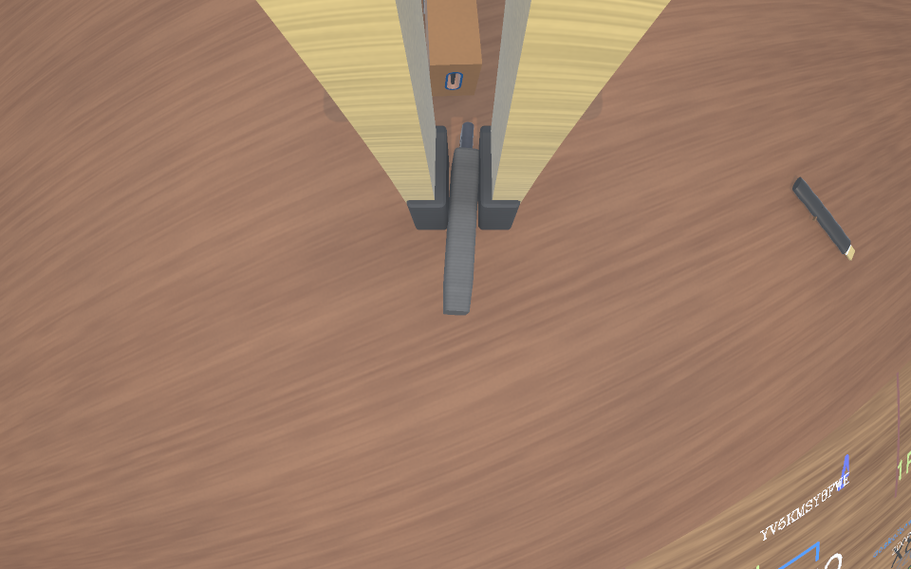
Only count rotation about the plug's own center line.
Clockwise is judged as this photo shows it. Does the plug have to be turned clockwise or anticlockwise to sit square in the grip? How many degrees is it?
Anticlockwise, 5.2 degrees
